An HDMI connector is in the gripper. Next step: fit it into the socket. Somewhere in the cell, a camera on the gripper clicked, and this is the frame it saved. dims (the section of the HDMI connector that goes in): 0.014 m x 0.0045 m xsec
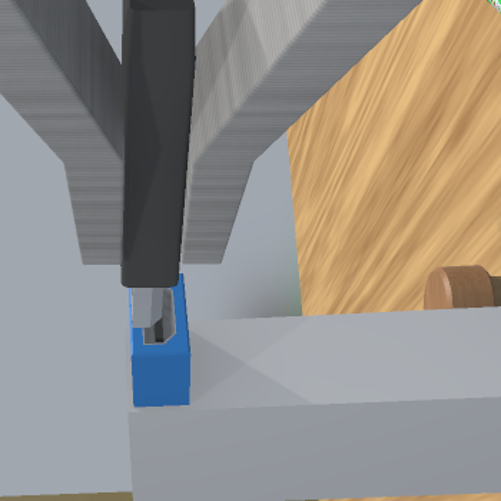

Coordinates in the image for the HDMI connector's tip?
(145, 297)
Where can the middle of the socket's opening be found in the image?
(158, 312)
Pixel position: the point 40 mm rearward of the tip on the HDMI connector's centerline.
(156, 57)
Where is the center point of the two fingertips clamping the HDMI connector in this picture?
(149, 213)
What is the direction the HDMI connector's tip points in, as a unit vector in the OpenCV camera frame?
[0.01, 0.68, 0.73]
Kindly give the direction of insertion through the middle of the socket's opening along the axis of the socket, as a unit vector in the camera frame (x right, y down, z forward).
[0.07, 0.63, 0.77]
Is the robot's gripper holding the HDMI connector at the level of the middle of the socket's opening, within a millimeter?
No
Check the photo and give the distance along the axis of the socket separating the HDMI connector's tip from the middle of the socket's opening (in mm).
16.9 mm
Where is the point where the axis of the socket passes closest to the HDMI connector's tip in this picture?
(157, 241)
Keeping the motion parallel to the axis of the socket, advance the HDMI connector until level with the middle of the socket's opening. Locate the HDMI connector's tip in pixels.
(147, 367)
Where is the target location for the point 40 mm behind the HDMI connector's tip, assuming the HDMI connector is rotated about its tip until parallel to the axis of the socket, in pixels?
(138, 69)
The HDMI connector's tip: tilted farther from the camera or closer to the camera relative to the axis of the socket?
Closer
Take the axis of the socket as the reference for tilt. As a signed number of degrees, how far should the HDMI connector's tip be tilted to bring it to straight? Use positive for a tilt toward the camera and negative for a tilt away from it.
-3.9°
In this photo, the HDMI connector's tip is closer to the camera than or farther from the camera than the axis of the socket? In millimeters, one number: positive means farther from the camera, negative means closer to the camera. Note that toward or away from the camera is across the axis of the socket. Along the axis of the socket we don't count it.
-12.8
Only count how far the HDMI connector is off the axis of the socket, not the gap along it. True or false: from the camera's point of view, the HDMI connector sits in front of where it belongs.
True
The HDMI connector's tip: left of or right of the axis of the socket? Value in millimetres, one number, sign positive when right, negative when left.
-2.1
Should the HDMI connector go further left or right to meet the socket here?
right
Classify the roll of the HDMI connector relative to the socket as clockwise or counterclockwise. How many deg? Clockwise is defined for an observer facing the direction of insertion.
0.0°
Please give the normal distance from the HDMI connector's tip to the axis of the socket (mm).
13.0 mm
